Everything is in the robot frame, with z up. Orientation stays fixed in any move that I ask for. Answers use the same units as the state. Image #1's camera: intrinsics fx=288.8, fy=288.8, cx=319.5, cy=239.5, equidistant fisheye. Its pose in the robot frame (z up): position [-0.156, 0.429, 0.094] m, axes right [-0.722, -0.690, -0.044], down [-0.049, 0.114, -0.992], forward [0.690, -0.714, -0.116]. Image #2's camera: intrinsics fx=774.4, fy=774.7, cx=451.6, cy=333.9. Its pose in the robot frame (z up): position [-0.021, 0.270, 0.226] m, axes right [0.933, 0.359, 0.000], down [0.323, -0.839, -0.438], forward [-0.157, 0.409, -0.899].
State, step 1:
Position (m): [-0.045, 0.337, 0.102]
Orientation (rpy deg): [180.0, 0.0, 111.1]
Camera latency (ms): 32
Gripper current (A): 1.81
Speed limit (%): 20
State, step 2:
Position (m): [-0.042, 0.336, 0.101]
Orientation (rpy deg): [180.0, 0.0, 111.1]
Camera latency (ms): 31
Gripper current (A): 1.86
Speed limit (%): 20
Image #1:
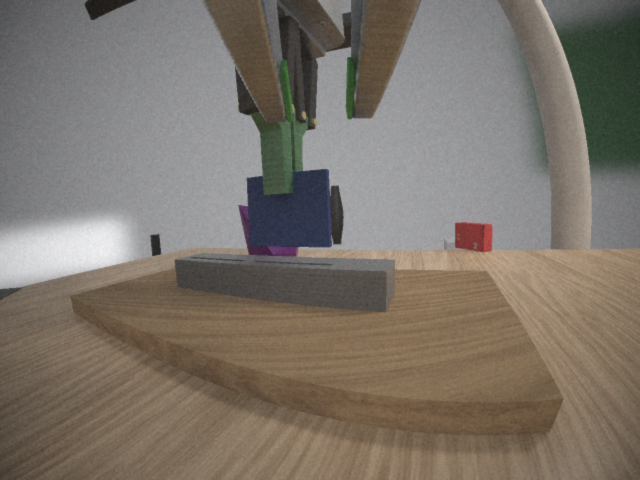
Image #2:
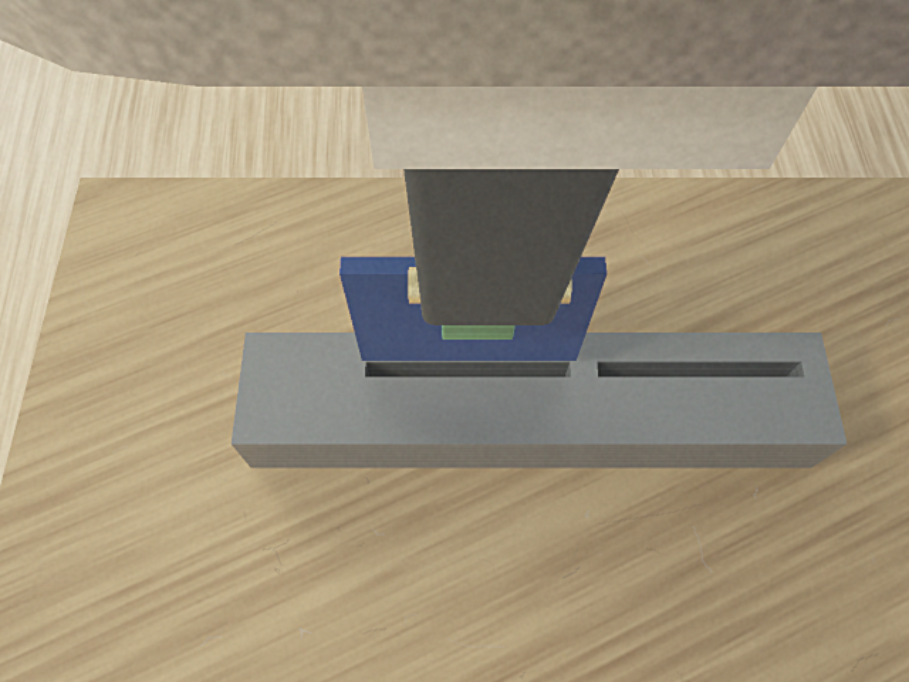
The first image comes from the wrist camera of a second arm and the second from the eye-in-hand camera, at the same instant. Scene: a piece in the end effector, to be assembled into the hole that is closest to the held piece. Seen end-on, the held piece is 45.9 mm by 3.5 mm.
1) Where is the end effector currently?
[-0.042, 0.336, 0.101]
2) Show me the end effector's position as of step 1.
[-0.045, 0.337, 0.102]
